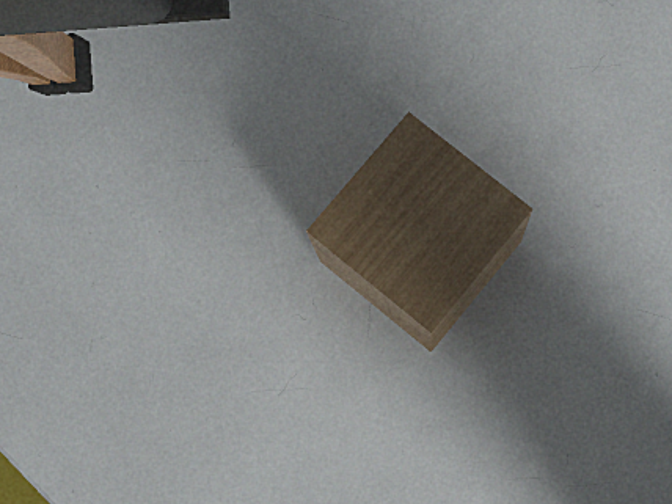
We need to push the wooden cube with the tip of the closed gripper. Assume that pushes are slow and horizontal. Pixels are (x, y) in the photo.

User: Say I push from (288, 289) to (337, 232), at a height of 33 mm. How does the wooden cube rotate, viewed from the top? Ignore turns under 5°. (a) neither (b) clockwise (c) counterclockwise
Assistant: b
